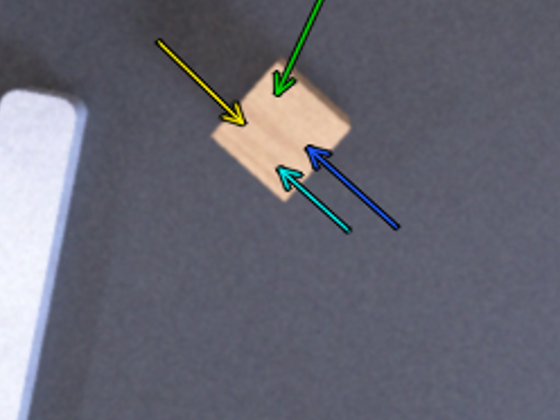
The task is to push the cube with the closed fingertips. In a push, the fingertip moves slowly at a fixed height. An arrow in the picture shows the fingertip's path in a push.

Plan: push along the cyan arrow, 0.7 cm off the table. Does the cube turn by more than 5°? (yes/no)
yes
